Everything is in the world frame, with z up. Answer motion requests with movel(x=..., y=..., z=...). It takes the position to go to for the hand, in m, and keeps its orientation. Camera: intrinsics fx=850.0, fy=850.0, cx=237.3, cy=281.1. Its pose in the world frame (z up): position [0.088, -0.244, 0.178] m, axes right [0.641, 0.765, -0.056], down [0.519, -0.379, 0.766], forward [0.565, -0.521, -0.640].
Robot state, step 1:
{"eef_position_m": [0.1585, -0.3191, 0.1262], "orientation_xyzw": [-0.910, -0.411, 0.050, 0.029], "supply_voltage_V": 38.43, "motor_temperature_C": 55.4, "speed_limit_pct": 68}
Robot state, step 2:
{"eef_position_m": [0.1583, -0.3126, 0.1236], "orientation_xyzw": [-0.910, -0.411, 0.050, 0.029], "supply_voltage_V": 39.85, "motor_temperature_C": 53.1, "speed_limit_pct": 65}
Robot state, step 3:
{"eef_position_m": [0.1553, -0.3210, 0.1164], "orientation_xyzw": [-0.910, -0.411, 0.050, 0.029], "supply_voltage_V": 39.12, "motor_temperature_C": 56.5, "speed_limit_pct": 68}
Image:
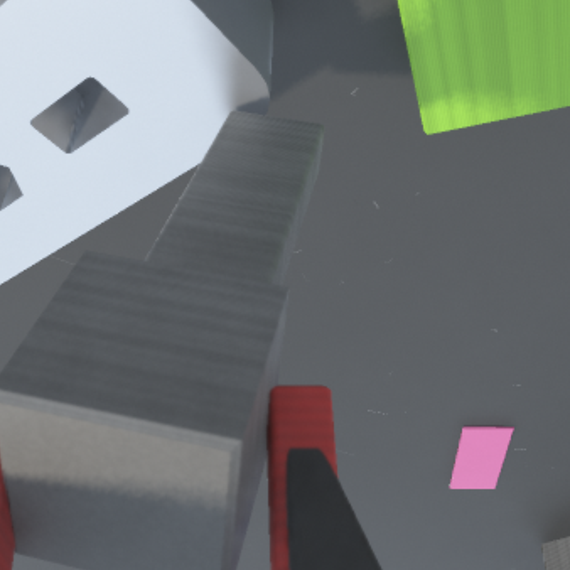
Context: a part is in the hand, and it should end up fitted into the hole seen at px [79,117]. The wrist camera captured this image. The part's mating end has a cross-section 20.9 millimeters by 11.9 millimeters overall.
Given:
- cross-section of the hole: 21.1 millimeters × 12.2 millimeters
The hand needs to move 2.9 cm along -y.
movel(x=0.1553, y=-0.3500, z=0.1164)
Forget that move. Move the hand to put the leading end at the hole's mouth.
movel(x=0.1268, y=-0.3537, z=0.1113)
